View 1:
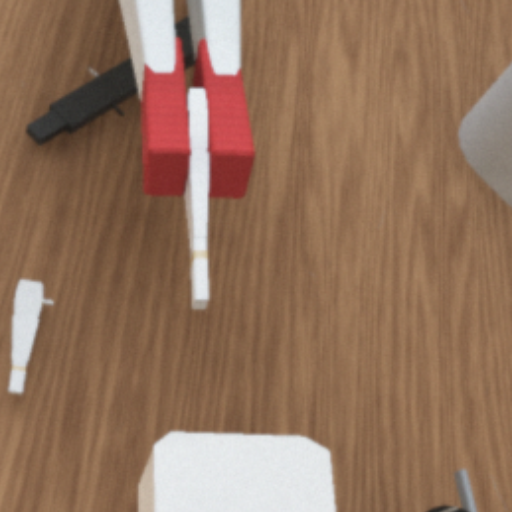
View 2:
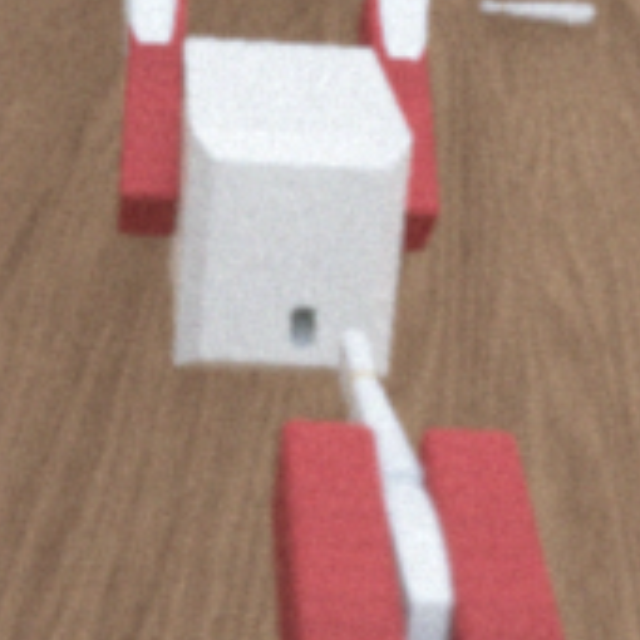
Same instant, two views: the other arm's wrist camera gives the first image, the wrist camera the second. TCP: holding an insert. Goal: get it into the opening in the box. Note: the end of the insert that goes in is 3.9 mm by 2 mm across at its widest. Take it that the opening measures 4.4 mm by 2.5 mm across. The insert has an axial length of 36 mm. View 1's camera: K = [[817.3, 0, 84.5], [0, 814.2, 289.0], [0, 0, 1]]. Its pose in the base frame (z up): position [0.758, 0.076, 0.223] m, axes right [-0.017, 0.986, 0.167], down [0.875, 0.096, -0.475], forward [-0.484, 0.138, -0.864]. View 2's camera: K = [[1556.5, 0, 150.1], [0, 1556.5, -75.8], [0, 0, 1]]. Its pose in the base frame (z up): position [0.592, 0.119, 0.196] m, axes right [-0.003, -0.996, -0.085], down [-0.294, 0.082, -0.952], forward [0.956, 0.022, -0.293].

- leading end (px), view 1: x=200, y=304
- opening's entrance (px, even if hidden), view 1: x=204, y=464
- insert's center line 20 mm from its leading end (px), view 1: x=196, y=184
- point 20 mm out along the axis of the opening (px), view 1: x=200, y=333
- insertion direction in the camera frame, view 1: [-0.03, 0.91, -0.42]
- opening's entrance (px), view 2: x=302, y=327
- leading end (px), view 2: x=351, y=351
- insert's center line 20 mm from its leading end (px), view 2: x=386, y=493
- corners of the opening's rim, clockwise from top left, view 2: x=291, y=305, x=317, y=306, x=313, y=348, x=287, y=347
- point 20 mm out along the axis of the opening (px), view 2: x=324, y=441
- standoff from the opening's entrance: 20.9 mm
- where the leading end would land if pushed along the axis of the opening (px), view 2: x=324, y=243
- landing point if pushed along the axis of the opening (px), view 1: x=205, y=449
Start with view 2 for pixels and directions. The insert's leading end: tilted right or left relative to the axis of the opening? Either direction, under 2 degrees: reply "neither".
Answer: neither
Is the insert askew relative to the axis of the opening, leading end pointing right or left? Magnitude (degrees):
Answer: 0 degrees
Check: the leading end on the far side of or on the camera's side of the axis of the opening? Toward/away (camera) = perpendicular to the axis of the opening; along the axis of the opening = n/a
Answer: camera's side
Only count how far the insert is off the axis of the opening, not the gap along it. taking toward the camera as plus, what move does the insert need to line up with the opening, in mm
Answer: -8.0 mm
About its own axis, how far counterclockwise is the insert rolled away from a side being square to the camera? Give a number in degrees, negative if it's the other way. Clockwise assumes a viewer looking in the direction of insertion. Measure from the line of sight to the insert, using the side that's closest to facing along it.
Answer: -18
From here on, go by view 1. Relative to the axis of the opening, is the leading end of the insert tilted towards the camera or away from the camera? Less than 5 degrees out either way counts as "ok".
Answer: ok
